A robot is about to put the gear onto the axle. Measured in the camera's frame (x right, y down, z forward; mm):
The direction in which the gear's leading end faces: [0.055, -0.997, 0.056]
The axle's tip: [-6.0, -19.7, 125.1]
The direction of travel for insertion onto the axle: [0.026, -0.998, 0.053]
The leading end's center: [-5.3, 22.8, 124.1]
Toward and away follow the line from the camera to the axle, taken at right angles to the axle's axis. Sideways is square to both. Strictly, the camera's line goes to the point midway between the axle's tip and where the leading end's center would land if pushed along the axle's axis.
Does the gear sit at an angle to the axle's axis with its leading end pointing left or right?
Right
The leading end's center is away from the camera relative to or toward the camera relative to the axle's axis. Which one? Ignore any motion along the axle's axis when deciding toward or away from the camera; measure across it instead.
Away
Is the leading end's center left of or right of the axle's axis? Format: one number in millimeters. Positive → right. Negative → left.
+2
